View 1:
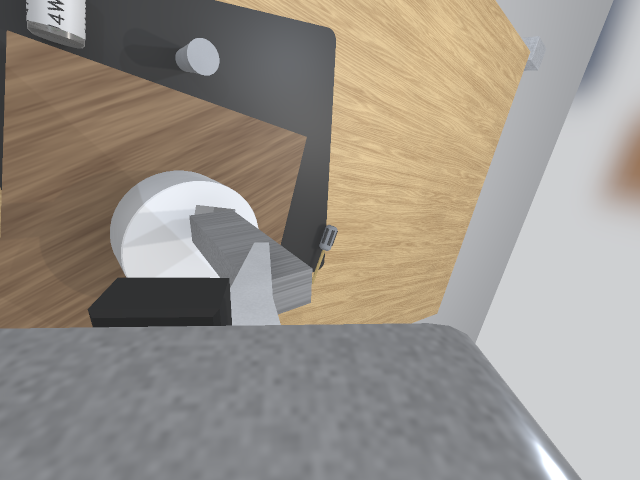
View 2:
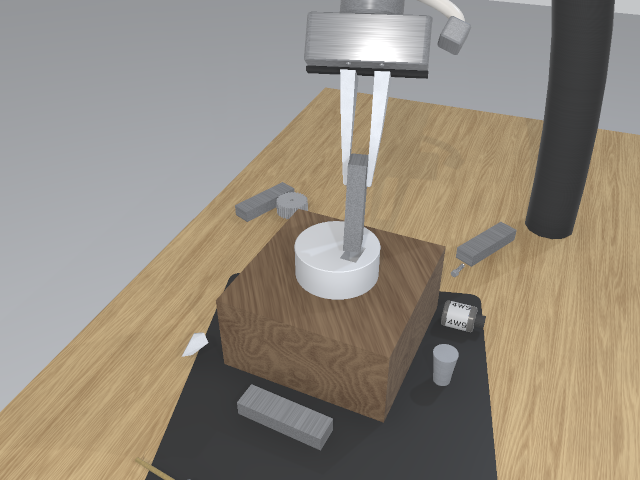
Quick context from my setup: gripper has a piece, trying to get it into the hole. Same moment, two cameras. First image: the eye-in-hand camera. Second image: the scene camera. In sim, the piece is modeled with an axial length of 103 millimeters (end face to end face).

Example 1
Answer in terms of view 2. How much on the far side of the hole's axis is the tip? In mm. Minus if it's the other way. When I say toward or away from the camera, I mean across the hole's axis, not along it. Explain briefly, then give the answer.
View 2: tip at [353, 244], hole at [352, 253]
View 1: tip at [212, 225], hole at [214, 220]
Let g be the gap along the axis, d the offset away from view 2's camera, and s the offset to the right in view 2
s ≈ -0.2 mm
In view 2 it looks 9.1 mm out along the axis: 0.8 g + 0.61 d = 9.1
In view 1 it looks 1.3 mm out along the axis: 0.48 g - 0.56 d - 0.67 s = 1.3
Solving: g = 7.8 mm, d = 4.6 mm
Answer: 4.6
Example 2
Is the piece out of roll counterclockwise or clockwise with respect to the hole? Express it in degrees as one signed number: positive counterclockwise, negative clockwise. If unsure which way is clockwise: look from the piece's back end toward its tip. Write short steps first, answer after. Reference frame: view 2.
Across its tip, its midline runs from [344, 244] to [361, 245]
Matched to the hole, that would run from [345, 242] to [360, 247]
So it's rolled about 15° counterclockwise
Answer: 15
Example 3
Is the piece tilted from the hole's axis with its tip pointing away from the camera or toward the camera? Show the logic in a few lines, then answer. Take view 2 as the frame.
If it were straight, the piece would be seen about 54° from end-on
It's seen about 59° from end-on
Its back end leans 59 - 54 = 5° away from the camera, so its tip points toward the camera
Answer: Toward
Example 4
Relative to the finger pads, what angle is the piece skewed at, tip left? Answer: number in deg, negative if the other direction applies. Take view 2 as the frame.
2
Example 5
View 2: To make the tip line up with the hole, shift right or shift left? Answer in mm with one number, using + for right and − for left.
0.2
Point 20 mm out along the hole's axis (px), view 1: [226, 228]
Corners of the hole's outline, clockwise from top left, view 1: [196, 204], [235, 209], [230, 233], [191, 231]
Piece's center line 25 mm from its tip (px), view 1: [224, 237]
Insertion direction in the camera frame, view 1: [-0.65, -0.34, 0.69]
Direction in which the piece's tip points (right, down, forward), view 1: [-0.57, -0.34, 0.75]
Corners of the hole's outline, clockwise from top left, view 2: [350, 243], [365, 248], [355, 262], [339, 258]
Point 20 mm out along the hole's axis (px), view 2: [353, 238]
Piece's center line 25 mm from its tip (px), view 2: [354, 225]
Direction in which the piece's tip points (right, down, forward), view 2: [-0.03, 0.86, 0.51]
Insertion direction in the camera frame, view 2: [0.00, 0.81, 0.59]
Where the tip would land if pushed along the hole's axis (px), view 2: [352, 250]
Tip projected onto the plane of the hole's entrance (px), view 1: [208, 222]
